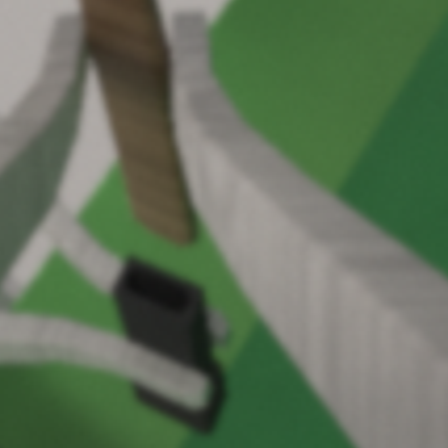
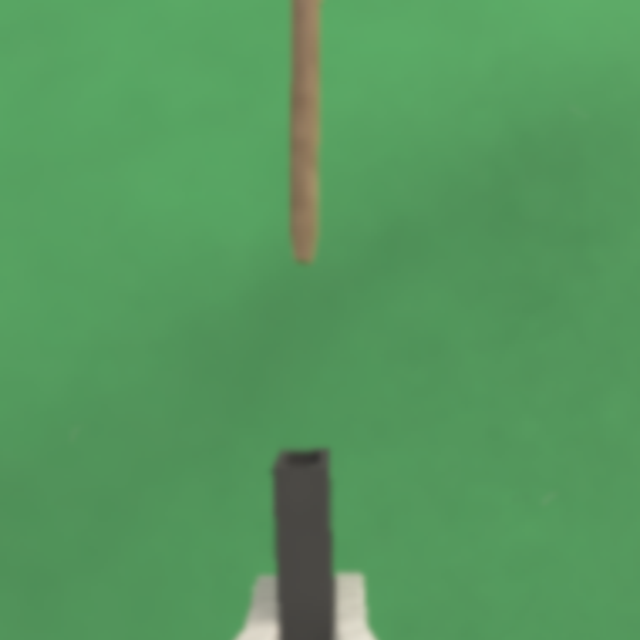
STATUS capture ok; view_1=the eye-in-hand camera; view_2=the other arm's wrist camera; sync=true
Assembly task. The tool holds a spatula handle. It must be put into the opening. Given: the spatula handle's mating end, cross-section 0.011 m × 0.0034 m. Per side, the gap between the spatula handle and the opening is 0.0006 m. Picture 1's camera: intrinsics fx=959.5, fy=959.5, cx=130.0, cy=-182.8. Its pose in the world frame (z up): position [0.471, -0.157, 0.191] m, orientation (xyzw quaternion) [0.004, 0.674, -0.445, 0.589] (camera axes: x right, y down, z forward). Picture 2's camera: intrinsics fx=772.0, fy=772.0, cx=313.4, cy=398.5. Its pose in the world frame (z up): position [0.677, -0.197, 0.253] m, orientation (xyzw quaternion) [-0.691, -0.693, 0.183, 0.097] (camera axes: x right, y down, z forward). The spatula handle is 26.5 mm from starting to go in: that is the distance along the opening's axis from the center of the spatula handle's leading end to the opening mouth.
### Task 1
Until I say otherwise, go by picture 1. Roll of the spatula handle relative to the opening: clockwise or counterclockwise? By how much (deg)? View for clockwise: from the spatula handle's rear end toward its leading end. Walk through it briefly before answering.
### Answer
Across its leading end, its midline runs from (149, 224) to (187, 243)
Matched to the opening, that would run from (148, 225) to (188, 242)
So it's rolled about 2° clockwise
So: 2 degrees clockwise

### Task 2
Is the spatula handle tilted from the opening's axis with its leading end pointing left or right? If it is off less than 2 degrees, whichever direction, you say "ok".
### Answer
ok

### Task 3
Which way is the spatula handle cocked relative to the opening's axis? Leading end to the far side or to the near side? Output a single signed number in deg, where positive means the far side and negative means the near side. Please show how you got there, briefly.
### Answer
If it were straight, the spatula handle would be seen about 26° from end-on
It's seen about 23° from end-on
Its rear end leans 26 - 23 = 3° to the near side, so its leading end points to the far side
So: 3

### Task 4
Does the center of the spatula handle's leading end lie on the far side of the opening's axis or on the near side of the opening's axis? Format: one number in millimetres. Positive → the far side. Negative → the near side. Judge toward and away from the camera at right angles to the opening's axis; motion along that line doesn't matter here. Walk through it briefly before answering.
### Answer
Picture 1: leading end at (168, 233), opening at (157, 289)
Picture 2: leading end at (303, 262), opening at (302, 458)
Let g be the gap along the axis, d the offset away from picture 1's camera, and s the offset to the right in picture 1
s ≈ 3.6 mm
In picture 1 it looks 7.0 mm out along the axis: 0.4 g + 0.92 d - 0.02 s = 7.0
In picture 2 it looks 27.0 mm out along the axis: 0.98 g - 0.1 d + 0.14 s = 27.0
Solving: g = 26.6 mm, d = -3.9 mm
So: -3.9

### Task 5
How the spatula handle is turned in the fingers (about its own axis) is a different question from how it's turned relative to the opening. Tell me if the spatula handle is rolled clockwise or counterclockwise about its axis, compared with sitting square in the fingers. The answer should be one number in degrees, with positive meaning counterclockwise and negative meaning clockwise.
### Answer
-28

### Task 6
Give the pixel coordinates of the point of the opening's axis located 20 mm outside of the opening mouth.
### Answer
(145, 235)

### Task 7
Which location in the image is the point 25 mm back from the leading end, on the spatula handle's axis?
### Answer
(151, 155)

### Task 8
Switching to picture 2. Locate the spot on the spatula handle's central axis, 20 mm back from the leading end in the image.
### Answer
(305, 114)

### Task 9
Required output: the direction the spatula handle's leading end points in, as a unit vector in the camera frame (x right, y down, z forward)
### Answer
[-0.01, 1.00, 0.08]

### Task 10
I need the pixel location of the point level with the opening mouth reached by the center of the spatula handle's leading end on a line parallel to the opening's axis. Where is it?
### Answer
(310, 451)

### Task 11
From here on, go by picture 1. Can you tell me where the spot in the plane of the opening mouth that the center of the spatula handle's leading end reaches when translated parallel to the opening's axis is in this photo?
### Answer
(182, 306)
